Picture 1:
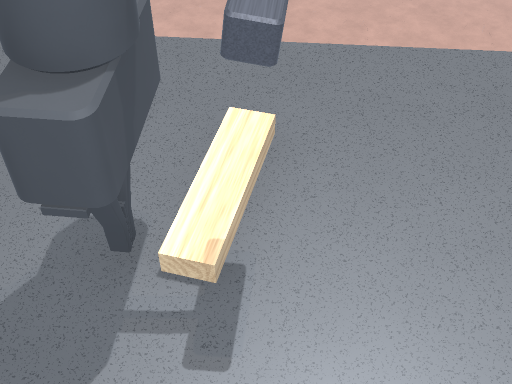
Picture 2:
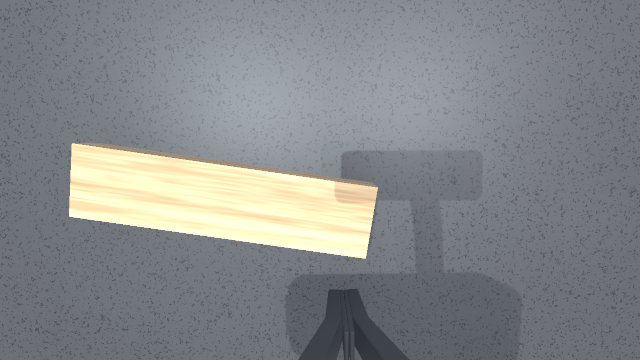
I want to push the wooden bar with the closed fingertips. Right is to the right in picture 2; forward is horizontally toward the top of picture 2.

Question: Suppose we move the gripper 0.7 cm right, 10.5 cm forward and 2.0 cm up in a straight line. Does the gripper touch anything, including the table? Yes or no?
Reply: Yes
